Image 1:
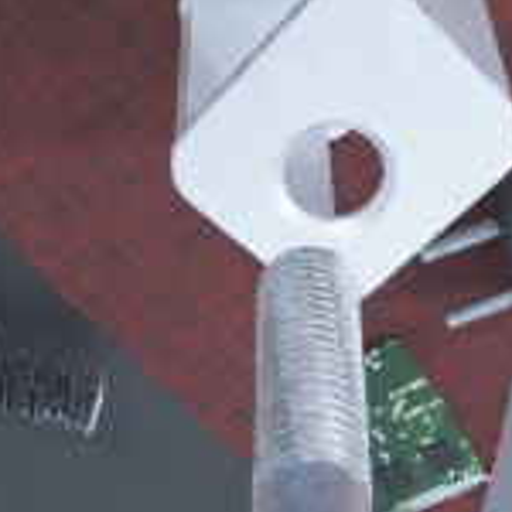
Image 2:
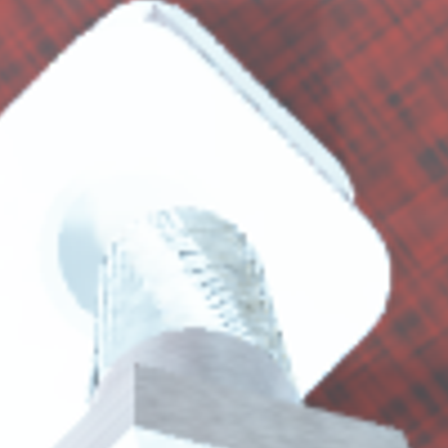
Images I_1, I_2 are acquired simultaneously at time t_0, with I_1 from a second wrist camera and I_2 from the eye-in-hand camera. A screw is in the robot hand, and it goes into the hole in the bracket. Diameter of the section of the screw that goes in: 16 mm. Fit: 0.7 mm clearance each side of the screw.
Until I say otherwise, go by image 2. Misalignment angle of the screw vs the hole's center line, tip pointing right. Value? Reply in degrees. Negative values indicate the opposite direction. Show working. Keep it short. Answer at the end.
Tip at [183, 286]
50 mm back along its center line: [194, 430]
If it were straight, that would be at [172, 406]
The difference has a component of 21.7 px right
At about 14.23 px/mm, that's 21.7 / 14.23 = 1.5 mm
Its rear end leans asin(1.5 / 50) = 2° that way, so its tip points left
Answer: -2
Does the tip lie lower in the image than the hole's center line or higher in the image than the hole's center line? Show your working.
Tip at [183, 286], hole at [135, 253]
Gap along the axis ≈ 29.2 mm
Pushed straight in, it lands at [187, 240]
Its miss has a component of 13.4 px up in the image
Scale that way ≈ 9.18 px/mm
Offset = 13.4 / 9.18 = 1.5 mm
Answer: Higher
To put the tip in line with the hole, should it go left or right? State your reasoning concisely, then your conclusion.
Tip at [183, 286], hole at [135, 253]
Gap along the axis ≈ 29.2 mm
Pushed straight in, it lands at [187, 240]
Its miss has a component of 51.9 px right
Scale that way ≈ 9.27 px/mm
Offset = 51.9 / 9.27 = 5.6 mm
Answer: Left
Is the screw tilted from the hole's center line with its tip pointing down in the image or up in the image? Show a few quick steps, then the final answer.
Tip at [183, 286]
50 mm back along its center line: [194, 430]
If it were straight, that would be at [172, 406]
The difference has a component of 24.9 px down in the image
At about 13.97 px/mm, that's 24.9 / 13.97 = 1.8 mm
Its rear end leans asin(1.8 / 50) = 2° that way, so its tip points up in the image
Answer: Up
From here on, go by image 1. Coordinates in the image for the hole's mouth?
[334, 181]
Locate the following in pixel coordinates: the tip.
[308, 288]
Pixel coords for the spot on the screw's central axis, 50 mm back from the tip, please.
[311, 497]
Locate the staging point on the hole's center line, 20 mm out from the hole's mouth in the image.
[341, 246]
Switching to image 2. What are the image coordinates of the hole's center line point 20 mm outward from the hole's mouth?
[128, 284]
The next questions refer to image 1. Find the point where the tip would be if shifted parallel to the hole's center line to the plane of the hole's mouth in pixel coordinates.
[301, 189]
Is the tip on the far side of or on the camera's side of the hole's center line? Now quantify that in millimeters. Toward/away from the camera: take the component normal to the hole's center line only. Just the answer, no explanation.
Far side, 1.0 mm
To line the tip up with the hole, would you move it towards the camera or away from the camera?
Towards
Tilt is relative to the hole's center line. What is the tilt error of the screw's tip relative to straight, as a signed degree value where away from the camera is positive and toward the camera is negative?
+2°
